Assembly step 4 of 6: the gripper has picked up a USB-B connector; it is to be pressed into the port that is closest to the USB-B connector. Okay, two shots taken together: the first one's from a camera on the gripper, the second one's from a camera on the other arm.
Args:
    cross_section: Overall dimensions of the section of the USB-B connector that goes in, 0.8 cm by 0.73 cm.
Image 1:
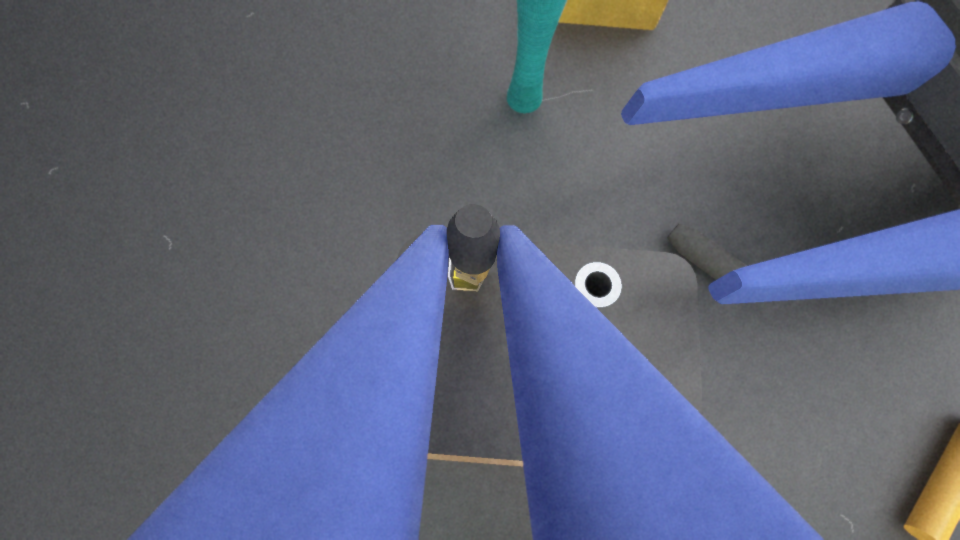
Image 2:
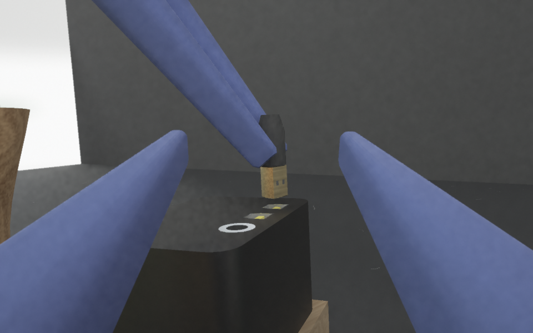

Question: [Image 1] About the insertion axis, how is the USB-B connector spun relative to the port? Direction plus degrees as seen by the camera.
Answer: CW 20°
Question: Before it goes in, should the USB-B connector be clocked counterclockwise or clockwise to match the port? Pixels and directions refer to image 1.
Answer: counterclockwise
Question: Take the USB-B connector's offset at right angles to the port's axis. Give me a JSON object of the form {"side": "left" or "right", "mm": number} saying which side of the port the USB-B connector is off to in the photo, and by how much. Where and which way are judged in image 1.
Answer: {"side": "right", "mm": 1}
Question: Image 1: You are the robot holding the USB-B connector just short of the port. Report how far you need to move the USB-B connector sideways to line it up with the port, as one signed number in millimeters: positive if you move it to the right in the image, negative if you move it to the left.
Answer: -1 mm
